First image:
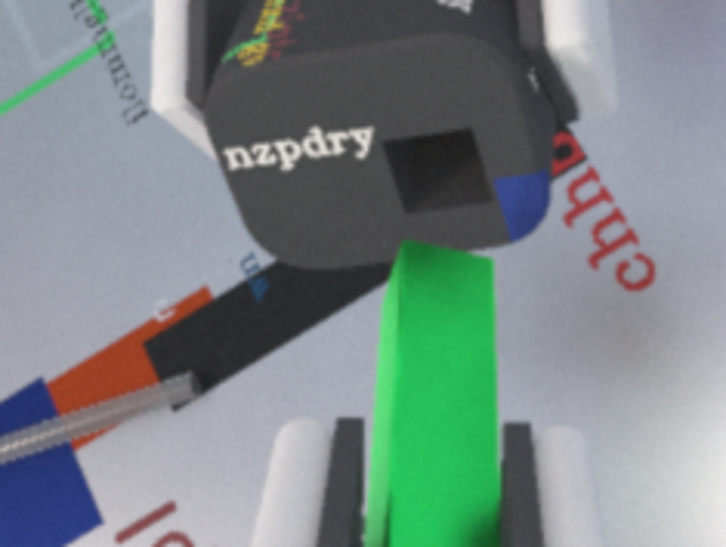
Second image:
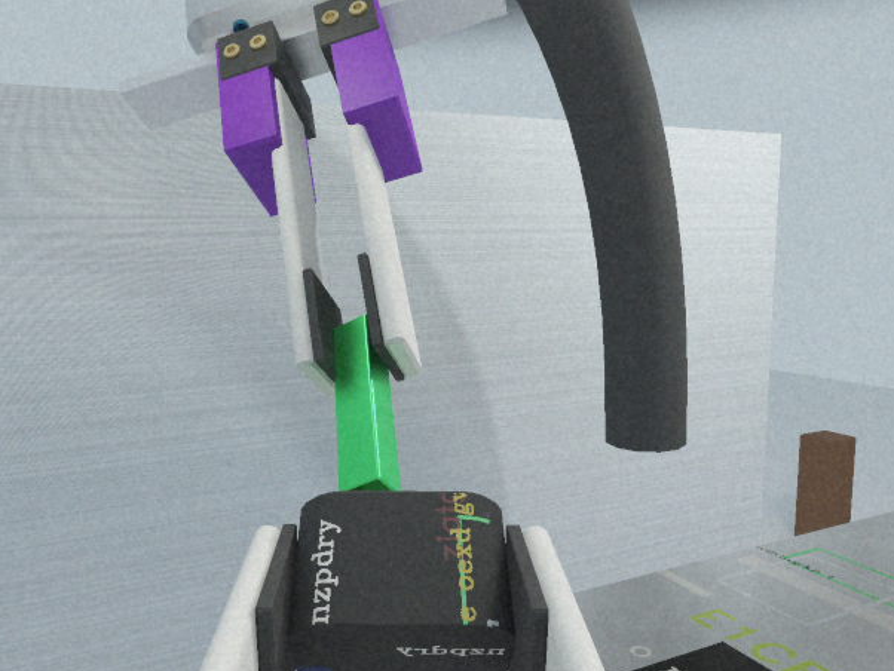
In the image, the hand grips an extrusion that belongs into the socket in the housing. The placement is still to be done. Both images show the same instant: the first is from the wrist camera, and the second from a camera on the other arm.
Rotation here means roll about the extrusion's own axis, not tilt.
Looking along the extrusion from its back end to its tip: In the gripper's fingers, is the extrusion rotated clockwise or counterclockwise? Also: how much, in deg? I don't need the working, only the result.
Clockwise, 13 degrees
